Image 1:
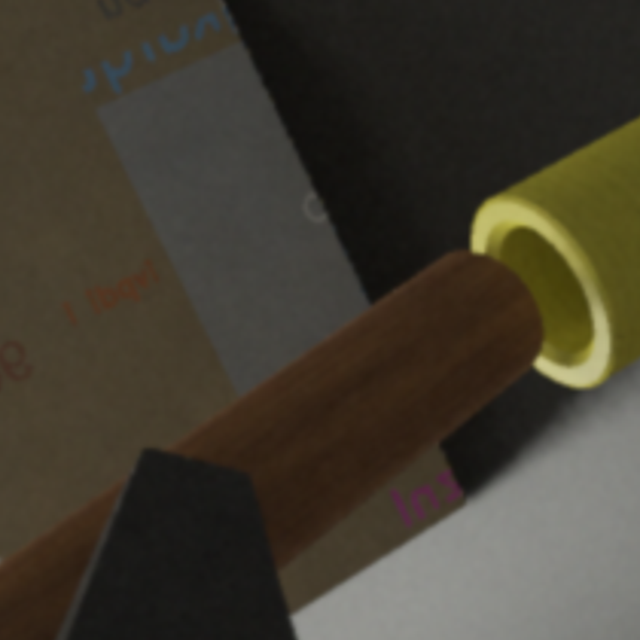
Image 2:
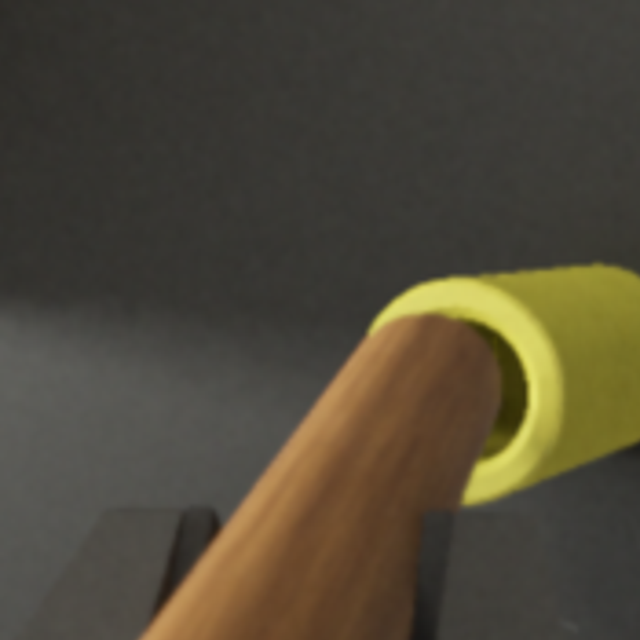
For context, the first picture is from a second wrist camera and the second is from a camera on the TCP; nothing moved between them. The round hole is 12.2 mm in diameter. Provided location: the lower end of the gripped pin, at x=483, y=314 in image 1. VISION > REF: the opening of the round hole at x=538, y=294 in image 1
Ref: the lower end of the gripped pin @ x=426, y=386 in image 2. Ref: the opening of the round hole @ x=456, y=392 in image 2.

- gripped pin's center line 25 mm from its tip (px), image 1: x=291, y=458
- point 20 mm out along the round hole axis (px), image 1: x=349, y=404
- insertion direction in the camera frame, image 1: [0.82, -0.46, 0.35]
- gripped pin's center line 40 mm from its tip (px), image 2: x=326, y=566
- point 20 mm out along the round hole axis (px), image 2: x=346, y=420
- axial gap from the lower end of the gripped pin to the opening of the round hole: 5 mm
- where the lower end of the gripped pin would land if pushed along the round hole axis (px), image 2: x=451, y=380
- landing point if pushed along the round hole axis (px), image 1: x=529, y=288
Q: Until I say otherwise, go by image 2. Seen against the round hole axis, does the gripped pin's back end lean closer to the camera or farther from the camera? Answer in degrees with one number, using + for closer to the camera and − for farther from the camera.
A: 12
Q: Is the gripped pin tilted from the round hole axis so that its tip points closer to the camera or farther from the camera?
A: farther
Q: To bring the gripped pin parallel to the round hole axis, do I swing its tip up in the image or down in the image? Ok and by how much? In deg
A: down, 13°
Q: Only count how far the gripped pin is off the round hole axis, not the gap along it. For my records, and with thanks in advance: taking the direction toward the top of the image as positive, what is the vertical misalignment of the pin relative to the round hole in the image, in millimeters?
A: +1 mm
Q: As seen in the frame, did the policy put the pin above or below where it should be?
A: Above
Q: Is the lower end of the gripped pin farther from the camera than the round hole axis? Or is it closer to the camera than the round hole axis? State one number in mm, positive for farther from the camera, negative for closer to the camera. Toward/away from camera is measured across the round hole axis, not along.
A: 0
